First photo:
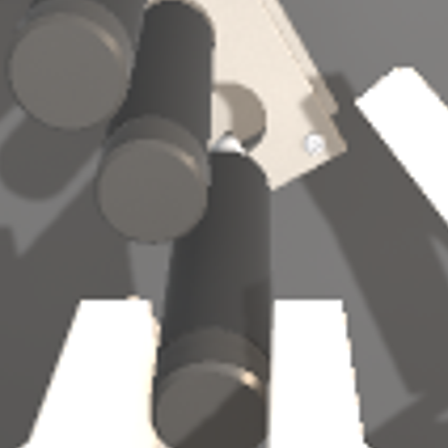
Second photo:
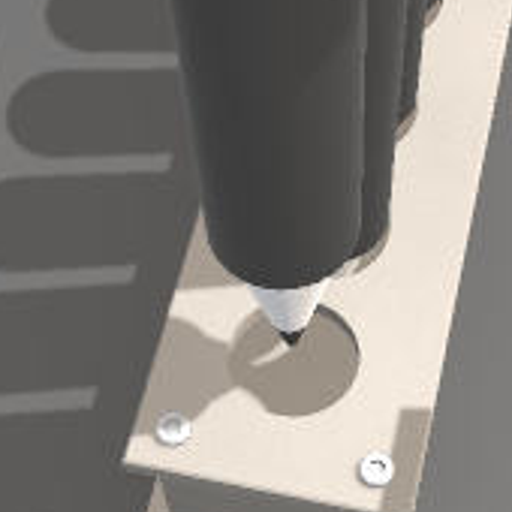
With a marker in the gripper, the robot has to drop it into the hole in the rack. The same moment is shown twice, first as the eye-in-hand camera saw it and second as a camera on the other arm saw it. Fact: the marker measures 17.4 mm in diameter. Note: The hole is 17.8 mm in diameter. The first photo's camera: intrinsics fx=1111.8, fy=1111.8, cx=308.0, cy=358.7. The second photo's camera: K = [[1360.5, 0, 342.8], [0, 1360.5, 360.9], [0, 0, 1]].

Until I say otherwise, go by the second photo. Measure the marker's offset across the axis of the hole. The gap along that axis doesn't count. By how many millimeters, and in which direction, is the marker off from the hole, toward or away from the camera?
1 mm toward the camera

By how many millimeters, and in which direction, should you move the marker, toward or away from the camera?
1 mm away from the camera

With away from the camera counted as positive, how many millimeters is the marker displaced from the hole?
-1 mm
